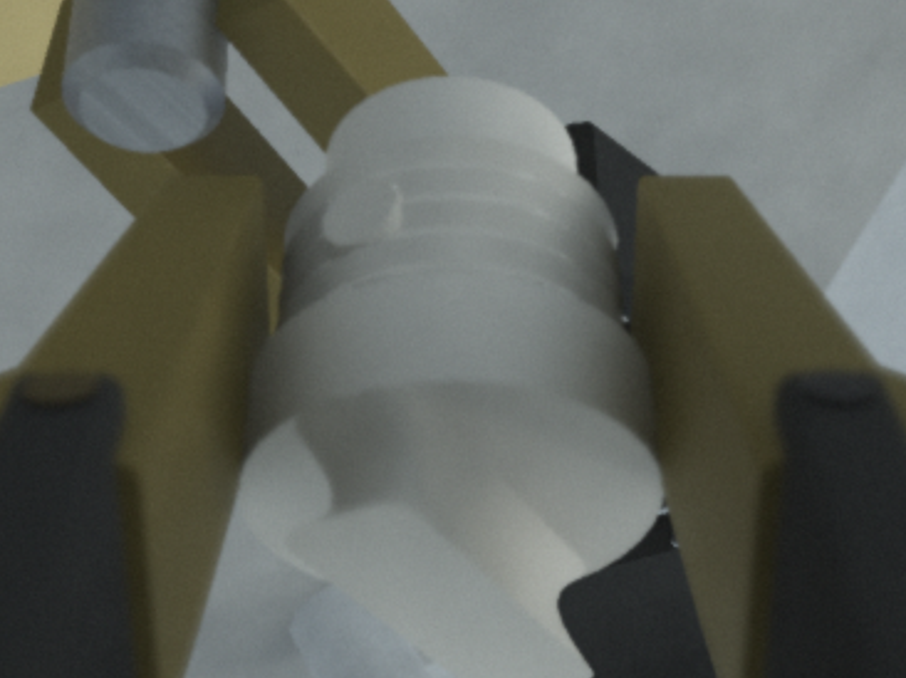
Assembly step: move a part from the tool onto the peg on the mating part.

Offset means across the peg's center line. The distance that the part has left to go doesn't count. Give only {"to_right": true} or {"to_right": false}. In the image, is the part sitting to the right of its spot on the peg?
{"to_right": true}
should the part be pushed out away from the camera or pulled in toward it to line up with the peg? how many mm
pushed out away from the camera, 3.9 mm
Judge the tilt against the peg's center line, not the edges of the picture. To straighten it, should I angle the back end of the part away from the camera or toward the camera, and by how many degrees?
Away from the camera, 5 degrees
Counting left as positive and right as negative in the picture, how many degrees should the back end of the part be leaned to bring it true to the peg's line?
-3°
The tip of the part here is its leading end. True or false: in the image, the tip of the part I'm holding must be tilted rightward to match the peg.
False
